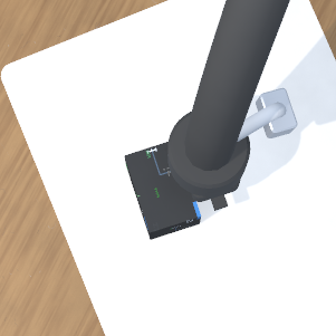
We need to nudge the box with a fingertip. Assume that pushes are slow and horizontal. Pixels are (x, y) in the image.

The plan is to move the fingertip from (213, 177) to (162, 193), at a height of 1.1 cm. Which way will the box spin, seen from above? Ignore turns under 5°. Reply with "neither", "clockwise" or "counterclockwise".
neither
